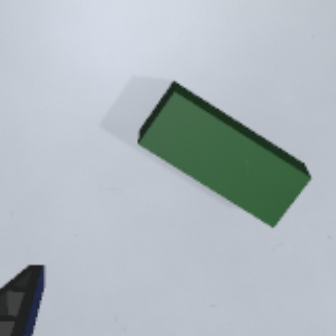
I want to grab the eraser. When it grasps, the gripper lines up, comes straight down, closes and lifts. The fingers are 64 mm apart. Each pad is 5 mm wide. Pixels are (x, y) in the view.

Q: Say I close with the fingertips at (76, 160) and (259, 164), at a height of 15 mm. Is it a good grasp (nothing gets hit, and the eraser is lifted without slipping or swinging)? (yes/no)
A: no
